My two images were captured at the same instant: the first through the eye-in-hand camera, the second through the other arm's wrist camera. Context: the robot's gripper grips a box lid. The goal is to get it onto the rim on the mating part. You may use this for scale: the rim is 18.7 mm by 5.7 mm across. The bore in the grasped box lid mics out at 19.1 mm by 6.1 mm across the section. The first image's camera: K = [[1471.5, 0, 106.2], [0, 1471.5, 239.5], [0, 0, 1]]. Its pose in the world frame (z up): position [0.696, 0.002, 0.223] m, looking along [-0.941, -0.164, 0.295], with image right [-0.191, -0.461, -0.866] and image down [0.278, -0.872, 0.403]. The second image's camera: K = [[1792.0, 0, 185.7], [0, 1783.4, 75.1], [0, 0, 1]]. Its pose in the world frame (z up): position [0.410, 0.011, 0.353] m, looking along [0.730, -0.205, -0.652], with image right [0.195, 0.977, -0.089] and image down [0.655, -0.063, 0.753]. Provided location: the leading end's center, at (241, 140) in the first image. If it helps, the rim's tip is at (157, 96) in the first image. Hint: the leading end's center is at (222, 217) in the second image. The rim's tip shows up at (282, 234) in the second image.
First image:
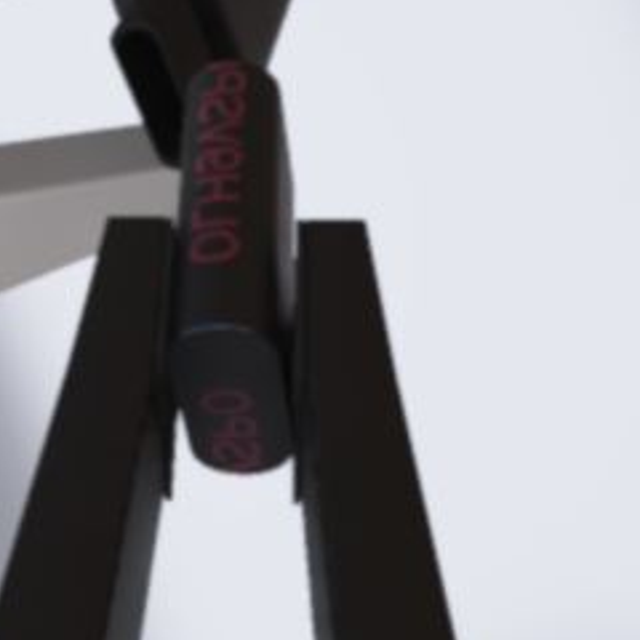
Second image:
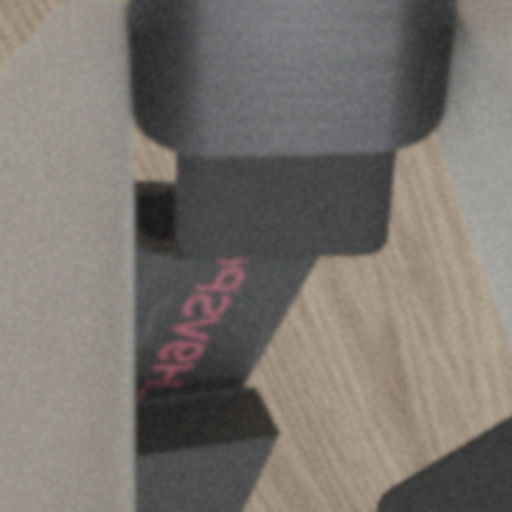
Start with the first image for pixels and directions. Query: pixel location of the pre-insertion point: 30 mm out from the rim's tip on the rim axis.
(94, 223)
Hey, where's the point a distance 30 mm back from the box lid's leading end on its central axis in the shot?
(233, 366)
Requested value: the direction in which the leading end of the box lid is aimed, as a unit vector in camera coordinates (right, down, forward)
[0.09, -0.74, 0.66]
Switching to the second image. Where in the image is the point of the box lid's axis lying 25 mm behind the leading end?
(137, 380)
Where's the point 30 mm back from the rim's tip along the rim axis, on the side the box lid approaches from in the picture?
(274, 444)
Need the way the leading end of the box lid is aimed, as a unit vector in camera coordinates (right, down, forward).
[0.34, -0.72, -0.61]
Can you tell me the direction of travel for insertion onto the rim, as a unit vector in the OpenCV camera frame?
[-0.01, -0.75, -0.66]
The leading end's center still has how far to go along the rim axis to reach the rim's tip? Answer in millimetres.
7.3 mm
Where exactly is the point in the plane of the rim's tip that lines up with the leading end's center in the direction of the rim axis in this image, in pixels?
(222, 162)
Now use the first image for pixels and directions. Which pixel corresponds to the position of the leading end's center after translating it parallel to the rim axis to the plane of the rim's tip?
(251, 111)
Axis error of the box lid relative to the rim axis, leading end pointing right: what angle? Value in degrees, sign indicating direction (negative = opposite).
-13
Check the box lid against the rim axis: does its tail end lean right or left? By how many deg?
right, 13 degrees
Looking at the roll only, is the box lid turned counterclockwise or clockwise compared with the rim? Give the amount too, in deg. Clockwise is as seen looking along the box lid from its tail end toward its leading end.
clockwise, 15 degrees
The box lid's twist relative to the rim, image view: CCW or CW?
CW
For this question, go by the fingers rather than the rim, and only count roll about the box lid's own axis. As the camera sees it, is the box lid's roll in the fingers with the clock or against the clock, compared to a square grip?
against the clock
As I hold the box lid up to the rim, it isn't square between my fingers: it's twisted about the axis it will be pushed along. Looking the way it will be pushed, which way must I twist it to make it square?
Clockwise
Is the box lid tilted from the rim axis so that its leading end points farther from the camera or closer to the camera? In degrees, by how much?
closer, 15 degrees
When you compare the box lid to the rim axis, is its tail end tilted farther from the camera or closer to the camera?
farther
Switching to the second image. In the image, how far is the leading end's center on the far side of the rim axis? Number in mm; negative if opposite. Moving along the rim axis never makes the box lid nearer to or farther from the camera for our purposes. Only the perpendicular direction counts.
+9.1
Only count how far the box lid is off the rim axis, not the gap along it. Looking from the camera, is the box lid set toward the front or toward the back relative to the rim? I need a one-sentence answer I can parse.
It is set toward the back.
